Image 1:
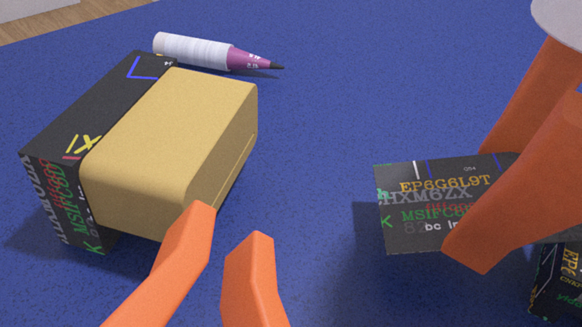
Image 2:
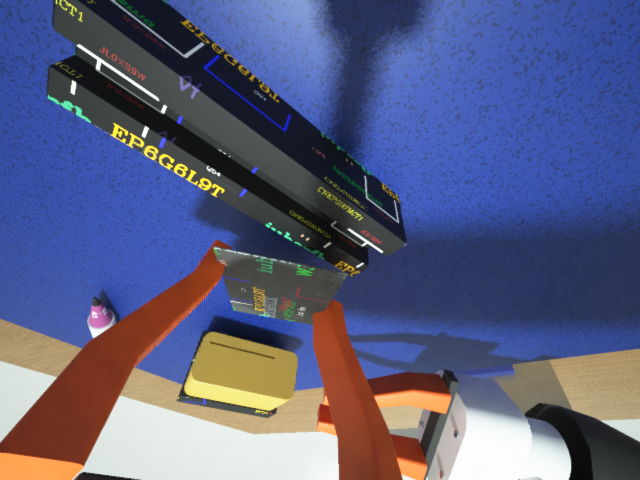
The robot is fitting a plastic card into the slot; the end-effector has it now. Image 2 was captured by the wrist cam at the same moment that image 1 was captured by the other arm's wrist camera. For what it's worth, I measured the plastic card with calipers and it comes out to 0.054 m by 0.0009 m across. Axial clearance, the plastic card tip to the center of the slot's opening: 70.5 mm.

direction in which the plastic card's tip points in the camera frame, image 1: [-0.99, 0.10, 0.13]
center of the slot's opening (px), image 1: (234, 166)
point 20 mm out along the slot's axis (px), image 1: (274, 176)
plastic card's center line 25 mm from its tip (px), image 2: (276, 306)
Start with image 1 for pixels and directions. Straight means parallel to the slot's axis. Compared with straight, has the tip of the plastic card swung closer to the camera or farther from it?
closer
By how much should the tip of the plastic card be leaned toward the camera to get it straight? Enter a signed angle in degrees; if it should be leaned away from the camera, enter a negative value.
-2°
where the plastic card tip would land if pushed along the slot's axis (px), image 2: (246, 352)
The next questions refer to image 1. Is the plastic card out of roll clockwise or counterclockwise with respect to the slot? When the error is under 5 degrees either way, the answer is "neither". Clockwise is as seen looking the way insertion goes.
neither
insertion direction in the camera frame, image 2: [-0.44, 0.59, 0.68]
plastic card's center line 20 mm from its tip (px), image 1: (424, 201)
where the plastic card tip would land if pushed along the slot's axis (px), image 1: (232, 169)
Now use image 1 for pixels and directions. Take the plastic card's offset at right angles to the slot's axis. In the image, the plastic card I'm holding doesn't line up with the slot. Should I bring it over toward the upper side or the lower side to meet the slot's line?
upper
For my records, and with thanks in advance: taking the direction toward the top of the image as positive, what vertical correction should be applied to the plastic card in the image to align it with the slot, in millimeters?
+1.6 mm
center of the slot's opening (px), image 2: (243, 350)
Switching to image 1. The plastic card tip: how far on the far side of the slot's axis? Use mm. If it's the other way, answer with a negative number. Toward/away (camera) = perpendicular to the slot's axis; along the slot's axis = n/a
-2.7
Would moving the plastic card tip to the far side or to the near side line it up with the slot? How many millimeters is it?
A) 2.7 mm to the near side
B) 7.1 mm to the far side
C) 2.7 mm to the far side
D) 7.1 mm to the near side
C
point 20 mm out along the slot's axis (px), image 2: (249, 341)
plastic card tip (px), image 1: (378, 205)
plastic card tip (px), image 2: (275, 317)
